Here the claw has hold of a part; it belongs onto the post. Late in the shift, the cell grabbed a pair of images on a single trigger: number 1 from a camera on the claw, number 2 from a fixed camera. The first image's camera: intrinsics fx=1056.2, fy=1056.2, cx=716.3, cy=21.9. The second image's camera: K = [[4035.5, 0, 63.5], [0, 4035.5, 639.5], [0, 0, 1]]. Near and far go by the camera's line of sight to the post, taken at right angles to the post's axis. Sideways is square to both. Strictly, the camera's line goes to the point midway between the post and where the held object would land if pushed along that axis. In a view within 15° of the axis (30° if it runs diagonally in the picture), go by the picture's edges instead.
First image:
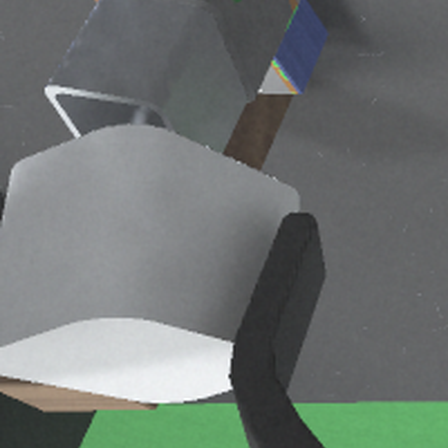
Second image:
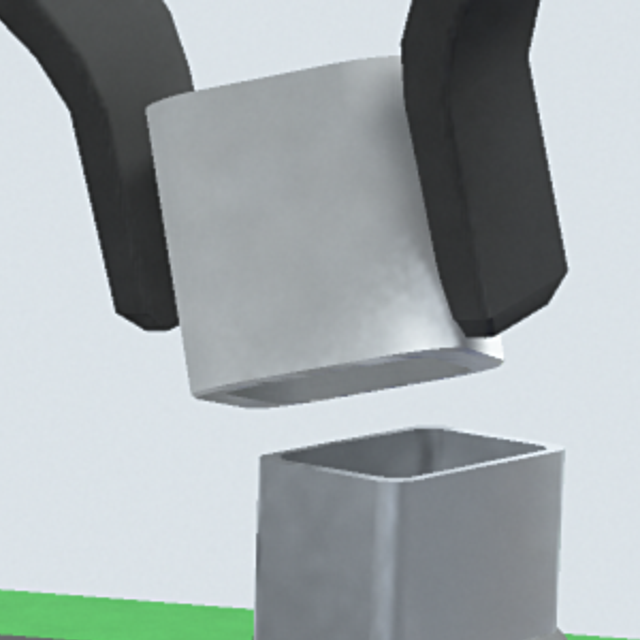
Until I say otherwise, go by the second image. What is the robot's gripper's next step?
Swing the part's back end 11 degrees to the right and 14 degrees toward the viewer, pivoting on its leading end. Twist it 28 degrees clockwise, as seen from its back end. Shift the part 4.7 mm to the right and 3.9 mm toward the viewer. Then slide it straight on.
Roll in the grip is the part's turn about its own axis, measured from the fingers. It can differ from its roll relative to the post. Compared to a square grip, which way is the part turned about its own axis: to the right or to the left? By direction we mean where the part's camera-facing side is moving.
right
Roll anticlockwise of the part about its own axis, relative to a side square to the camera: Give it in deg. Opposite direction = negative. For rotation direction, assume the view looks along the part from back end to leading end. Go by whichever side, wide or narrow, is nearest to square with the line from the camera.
-10
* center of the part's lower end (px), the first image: [165, 184]
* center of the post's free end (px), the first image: [129, 142]
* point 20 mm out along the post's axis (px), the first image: [46, 299]
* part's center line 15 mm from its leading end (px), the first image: [151, 307]
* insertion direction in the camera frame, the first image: [0.11, -0.78, 0.61]
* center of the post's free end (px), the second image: [413, 452]
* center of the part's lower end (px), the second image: [352, 381]
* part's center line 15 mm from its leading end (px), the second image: [320, 182]
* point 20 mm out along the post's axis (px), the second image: [424, 180]
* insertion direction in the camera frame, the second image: [-0.02, 0.97, 0.23]
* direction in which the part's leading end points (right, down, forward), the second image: [0.16, 0.99, -0.02]
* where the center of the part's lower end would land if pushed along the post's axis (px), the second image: [349, 440]
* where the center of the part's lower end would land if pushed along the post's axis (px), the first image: [181, 152]
